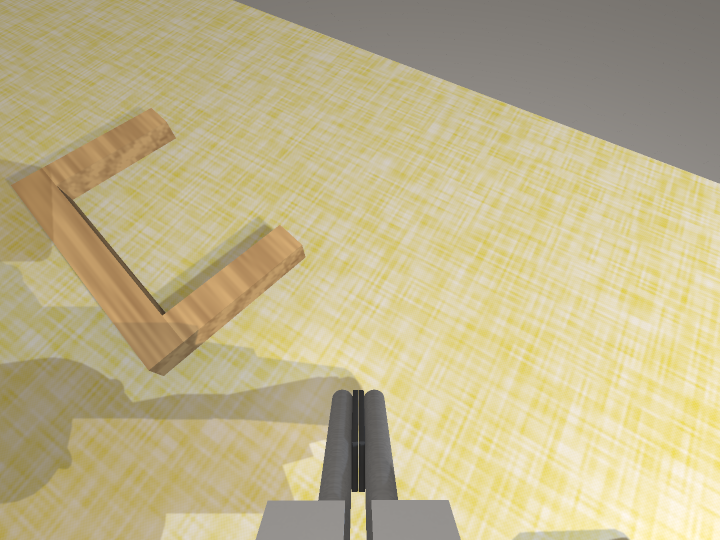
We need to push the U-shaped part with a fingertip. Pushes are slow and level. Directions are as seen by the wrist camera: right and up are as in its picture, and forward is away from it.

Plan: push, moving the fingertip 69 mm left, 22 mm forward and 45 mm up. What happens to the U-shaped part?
It slides along with almost no turn.

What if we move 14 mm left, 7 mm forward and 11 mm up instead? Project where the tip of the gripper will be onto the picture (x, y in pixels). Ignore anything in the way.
(322, 375)

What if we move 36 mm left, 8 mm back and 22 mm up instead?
(257, 358)
